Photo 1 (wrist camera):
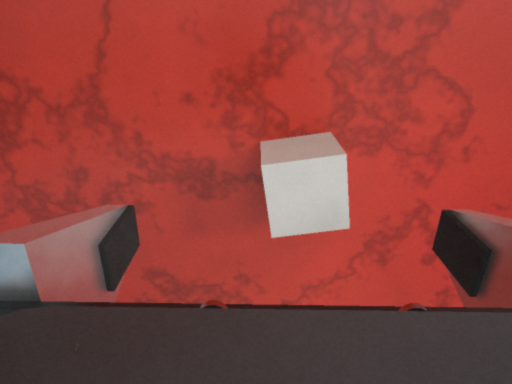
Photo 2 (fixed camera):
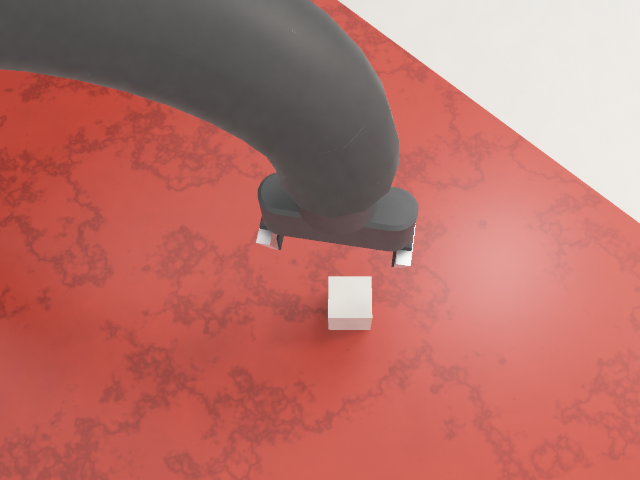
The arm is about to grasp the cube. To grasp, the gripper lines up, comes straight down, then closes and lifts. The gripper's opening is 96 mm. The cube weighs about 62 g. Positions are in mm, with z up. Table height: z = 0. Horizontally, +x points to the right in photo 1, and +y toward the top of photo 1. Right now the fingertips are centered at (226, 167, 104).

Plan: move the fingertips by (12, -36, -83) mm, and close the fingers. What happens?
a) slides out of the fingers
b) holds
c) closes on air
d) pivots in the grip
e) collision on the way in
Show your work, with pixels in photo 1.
Open fingertips: (211, 209) and (379, 211)
Their height above the table: 21 mm
Way in: clear.
The fingers overlap it by 20 mm from their tips.
Width at the pads: 41 mm
Once gripped, the pads press on it head-on.
Weight: about 62 g
Center of mass: (302, 182), 18 mm horizontally from the middle of where it's gripped
The pads can hold that.
Answer: b

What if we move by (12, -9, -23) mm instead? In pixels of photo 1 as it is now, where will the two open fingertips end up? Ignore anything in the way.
(188, 215) and (434, 218)

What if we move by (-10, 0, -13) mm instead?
(122, 206) and (392, 210)
